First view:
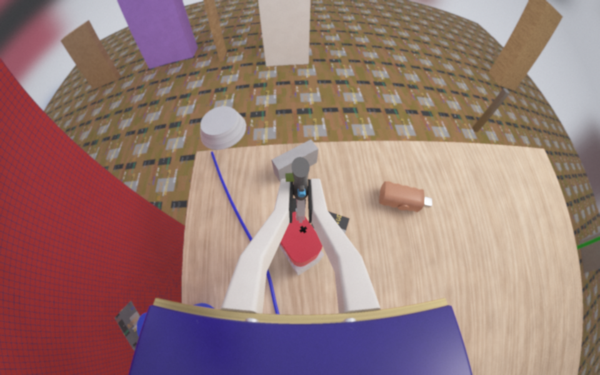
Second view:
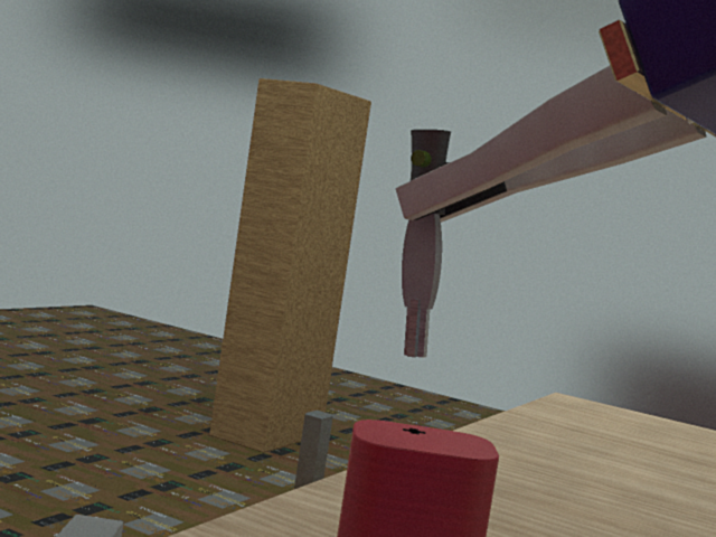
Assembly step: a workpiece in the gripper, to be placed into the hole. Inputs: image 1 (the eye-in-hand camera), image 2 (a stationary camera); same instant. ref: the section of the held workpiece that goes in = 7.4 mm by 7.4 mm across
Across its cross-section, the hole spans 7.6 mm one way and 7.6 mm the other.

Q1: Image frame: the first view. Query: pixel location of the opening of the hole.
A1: x=303, y=229
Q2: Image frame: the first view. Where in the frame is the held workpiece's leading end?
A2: x=300, y=219
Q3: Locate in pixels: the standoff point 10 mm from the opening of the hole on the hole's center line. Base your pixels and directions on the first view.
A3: x=303, y=226
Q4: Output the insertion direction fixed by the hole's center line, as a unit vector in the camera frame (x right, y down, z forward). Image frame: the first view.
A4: [0.00, 0.43, 0.90]
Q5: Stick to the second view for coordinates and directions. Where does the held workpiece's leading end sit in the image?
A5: x=415, y=356
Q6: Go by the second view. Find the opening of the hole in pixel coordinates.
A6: x=414, y=431
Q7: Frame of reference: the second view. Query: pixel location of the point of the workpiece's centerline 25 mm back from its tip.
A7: x=420, y=282
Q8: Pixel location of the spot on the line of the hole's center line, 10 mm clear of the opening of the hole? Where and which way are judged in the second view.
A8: x=418, y=402
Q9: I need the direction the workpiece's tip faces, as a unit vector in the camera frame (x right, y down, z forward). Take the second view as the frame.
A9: [-0.07, 1.00, 0.03]
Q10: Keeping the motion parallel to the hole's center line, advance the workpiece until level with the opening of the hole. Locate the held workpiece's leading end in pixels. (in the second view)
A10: x=403, y=430
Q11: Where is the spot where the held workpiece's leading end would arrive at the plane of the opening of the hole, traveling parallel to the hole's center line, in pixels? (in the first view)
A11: x=300, y=226
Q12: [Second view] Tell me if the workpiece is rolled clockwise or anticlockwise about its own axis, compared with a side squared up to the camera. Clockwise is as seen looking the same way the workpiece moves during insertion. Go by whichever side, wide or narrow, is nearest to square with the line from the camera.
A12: Clockwise
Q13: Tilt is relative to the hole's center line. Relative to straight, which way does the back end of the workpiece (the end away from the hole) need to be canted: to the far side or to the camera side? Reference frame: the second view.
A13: Camera side
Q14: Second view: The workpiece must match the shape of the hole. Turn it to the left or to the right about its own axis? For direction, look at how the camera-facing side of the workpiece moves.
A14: Right
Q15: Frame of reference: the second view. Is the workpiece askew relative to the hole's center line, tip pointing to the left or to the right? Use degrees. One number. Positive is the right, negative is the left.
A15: 5
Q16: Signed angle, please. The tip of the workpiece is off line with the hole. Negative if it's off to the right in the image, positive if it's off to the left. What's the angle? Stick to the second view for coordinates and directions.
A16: -5°
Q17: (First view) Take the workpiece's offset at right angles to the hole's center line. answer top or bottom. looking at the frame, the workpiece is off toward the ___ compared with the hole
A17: top
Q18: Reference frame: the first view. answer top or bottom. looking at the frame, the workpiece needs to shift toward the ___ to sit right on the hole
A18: bottom
